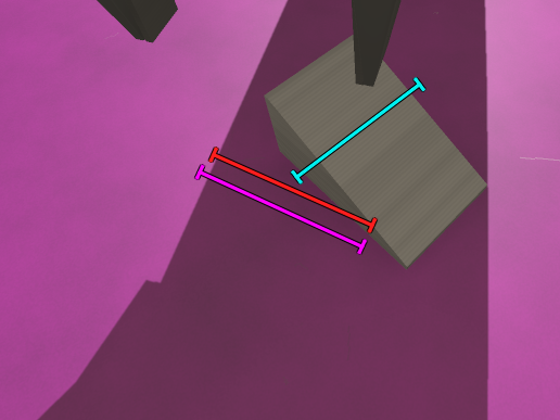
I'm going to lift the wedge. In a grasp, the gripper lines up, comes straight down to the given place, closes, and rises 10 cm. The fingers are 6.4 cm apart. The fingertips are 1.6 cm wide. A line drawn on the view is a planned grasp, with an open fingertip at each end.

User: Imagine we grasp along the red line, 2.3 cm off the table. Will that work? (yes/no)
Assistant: no
